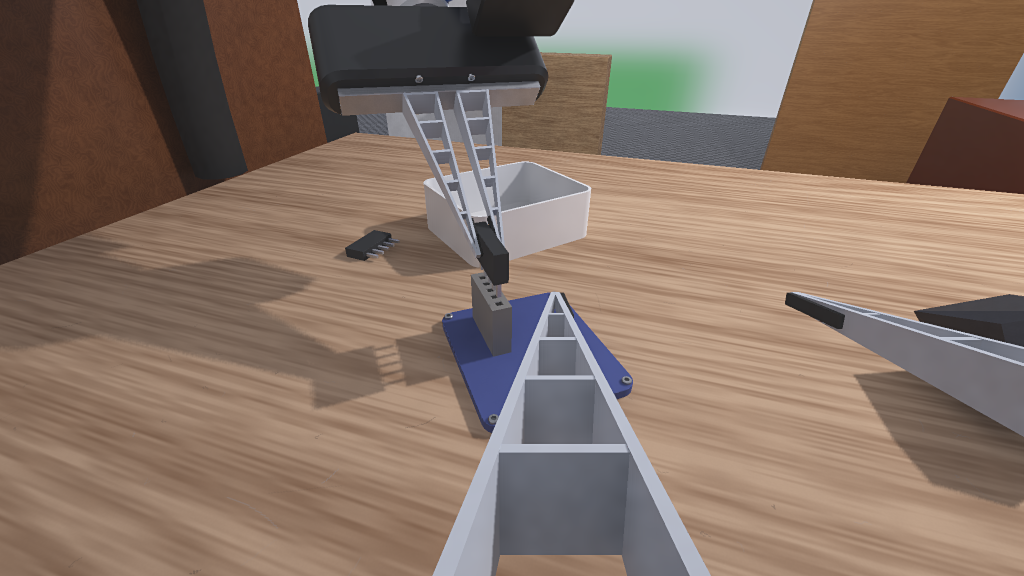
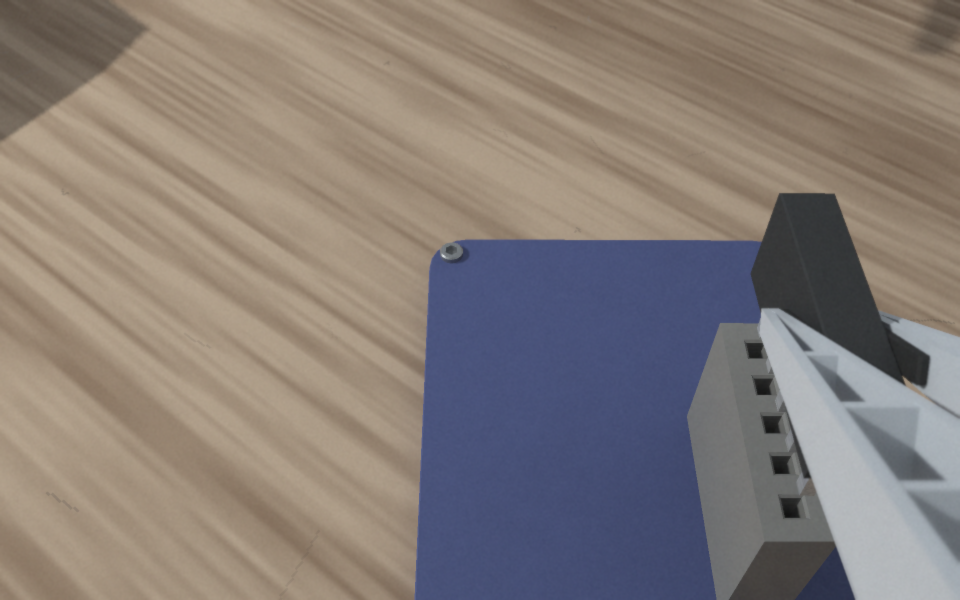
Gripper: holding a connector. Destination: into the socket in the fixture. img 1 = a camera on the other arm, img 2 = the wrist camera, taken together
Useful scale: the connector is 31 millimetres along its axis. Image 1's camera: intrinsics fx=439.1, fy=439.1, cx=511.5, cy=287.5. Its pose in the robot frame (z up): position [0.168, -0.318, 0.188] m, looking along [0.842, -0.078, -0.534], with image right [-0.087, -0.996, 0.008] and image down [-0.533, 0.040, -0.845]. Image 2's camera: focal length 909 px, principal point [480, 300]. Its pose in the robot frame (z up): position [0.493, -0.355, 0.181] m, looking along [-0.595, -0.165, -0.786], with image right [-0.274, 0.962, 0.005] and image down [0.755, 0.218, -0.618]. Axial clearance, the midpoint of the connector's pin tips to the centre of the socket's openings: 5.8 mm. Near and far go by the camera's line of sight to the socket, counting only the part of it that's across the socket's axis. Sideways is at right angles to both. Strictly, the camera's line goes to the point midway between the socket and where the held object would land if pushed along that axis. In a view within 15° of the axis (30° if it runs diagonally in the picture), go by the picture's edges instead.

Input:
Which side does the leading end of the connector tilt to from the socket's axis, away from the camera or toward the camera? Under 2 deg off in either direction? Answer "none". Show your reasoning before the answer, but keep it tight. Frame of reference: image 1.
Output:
If it were straight, the connector would be seen about 59° from end-on
It's seen about 56° from end-on
Its top leans 59 - 56 = 3° toward the camera, so its leading end points away from the camera
Answer: Away
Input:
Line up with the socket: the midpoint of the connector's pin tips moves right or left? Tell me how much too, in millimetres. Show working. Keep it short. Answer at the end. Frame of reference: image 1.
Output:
Leading end at [490, 281], socket at [490, 289]
Gap along the axis ≈ 5.8 mm
Pushed straight in, it lands at [490, 289]
Its miss has a component of 0.0 px right
Scale that way ≈ 1.61 px/mm
Offset = 0.0 / 1.61 = 0.0 mm
Answer: 0.0 mm
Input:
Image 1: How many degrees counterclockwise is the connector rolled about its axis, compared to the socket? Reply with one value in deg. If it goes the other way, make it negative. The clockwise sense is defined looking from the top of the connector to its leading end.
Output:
0
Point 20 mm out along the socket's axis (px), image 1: [489, 261]
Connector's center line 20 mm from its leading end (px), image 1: [489, 253]
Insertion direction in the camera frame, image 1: [-0.01, 0.85, 0.53]
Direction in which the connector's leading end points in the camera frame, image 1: [-0.01, 0.82, 0.57]
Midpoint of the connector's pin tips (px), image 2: [783, 406]
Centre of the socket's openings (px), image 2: [774, 423]
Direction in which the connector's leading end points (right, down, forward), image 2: [-0.01, 0.65, 0.76]
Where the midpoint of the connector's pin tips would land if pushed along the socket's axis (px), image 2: [774, 423]
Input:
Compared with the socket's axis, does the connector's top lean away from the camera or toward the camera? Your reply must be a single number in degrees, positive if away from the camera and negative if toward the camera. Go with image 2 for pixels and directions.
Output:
2
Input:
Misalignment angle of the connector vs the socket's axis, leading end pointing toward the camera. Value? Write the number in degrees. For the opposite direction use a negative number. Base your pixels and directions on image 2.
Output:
2
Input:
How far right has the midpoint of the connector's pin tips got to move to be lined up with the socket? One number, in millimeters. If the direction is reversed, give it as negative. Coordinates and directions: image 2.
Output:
0.0
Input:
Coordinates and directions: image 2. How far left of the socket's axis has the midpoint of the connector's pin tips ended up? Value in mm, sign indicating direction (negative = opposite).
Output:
0.0
